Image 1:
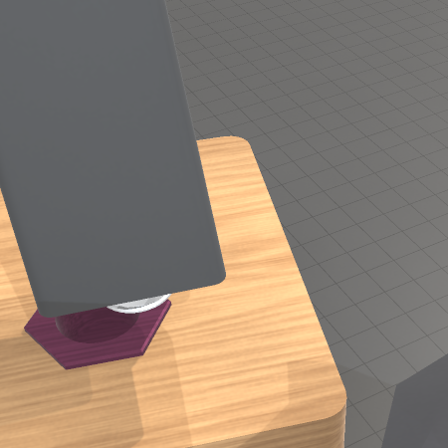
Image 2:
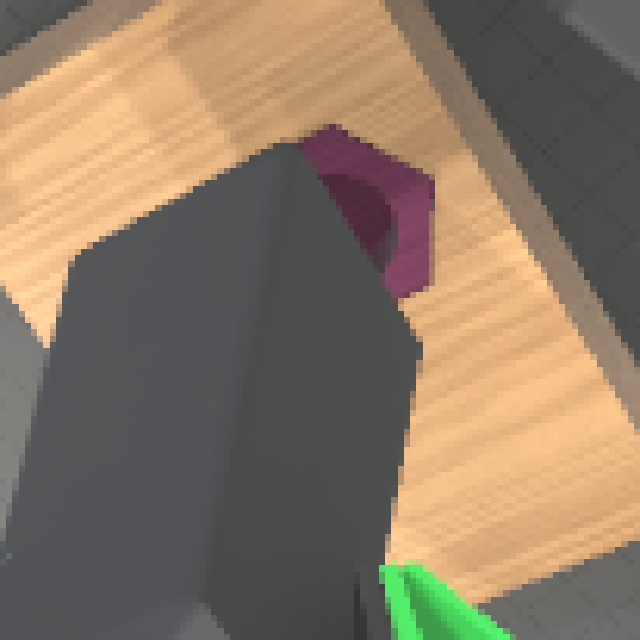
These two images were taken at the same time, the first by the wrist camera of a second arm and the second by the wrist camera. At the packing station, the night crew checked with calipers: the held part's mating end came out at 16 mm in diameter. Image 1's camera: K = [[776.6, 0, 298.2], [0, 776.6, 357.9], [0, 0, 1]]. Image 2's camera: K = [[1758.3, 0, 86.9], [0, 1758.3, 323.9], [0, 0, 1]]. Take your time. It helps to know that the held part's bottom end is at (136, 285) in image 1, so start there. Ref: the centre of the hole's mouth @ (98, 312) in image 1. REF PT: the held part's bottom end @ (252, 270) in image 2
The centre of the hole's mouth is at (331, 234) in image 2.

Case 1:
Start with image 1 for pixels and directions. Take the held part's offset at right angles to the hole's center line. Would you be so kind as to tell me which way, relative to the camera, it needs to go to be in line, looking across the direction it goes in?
Away from the camera
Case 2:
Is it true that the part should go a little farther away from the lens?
Yes
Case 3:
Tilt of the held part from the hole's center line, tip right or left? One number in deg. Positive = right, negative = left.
2
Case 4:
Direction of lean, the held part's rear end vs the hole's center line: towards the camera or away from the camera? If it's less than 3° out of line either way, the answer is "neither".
neither
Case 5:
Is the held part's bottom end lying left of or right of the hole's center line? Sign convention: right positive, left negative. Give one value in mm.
8.6
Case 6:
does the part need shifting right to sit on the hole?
no
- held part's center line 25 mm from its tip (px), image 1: (109, 180)
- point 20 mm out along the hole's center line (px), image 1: (76, 234)
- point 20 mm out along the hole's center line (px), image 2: (322, 303)
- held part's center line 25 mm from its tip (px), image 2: (234, 355)
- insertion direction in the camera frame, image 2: [0.17, -0.45, 0.87]
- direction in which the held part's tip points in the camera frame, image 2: [0.17, -0.41, 0.90]
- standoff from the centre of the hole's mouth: 8.4 mm
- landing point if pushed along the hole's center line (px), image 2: (258, 243)
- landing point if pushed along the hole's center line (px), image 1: (143, 316)
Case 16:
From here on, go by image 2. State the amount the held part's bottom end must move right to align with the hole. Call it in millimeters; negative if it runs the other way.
9.1
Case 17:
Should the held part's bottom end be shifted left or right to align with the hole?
right
